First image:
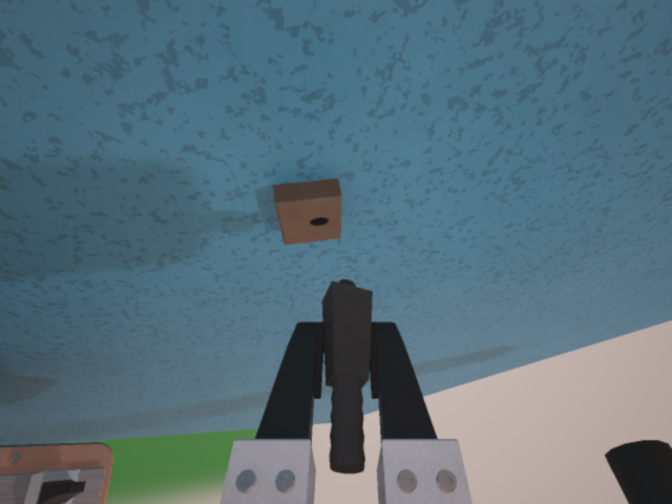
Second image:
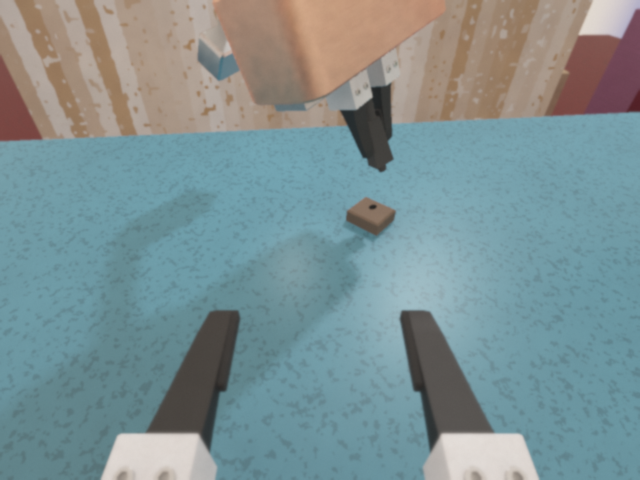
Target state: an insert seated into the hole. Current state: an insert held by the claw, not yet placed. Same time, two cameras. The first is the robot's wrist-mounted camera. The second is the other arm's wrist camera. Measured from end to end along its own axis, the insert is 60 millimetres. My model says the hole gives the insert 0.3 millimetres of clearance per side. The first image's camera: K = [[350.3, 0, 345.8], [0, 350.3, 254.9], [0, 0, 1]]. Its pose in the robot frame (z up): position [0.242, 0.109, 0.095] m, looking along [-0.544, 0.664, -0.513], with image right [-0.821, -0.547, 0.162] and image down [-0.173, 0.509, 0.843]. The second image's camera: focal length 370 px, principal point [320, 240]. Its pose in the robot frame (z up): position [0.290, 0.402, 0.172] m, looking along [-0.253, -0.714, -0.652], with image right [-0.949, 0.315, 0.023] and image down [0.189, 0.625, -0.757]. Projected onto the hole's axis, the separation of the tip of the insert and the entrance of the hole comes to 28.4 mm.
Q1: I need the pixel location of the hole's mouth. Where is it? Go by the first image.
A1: [319, 221]
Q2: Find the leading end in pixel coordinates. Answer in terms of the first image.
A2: [346, 283]
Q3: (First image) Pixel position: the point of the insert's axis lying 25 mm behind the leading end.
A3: [347, 341]
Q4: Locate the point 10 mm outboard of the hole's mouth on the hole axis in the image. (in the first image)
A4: [322, 242]
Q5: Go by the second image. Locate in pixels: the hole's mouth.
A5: [372, 206]
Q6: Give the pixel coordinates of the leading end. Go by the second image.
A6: [382, 170]
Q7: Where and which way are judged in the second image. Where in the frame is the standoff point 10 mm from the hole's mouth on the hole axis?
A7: [374, 195]
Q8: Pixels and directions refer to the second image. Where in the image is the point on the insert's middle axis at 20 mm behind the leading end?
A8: [376, 145]
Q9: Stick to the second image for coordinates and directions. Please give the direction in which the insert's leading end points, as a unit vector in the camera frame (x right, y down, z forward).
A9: [0.31, 0.76, 0.57]
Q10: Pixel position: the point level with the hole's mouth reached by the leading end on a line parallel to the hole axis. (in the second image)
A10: [377, 203]
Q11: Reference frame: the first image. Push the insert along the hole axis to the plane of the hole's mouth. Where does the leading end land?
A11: [335, 220]
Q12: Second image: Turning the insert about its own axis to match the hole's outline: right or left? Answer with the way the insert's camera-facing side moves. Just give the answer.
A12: Right
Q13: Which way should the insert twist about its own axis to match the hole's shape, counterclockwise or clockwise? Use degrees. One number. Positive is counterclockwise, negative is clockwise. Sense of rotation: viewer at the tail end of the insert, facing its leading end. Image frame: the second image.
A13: +20
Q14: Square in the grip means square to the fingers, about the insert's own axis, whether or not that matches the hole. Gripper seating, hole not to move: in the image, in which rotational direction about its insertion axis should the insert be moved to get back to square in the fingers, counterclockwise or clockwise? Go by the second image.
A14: Counterclockwise
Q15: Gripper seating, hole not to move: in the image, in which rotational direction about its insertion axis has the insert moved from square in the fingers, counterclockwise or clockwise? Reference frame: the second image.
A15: Clockwise
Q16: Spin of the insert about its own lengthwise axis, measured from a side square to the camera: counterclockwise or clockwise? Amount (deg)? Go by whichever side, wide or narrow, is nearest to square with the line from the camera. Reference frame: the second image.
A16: Hard to tell from this view: somewhere between 16 deg counterclockwise and 62 deg counterclockwise. I'd look again from closer, or from another side.
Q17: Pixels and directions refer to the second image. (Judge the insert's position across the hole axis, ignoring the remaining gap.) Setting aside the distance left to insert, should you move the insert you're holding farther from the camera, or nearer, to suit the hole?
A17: Nearer
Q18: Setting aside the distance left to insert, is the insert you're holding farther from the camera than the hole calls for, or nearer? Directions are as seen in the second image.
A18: Farther
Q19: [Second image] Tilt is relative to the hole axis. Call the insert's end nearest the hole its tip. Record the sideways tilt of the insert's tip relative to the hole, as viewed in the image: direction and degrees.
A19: Right, 20°
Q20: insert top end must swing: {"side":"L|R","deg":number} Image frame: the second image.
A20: {"side":"R","deg":20}
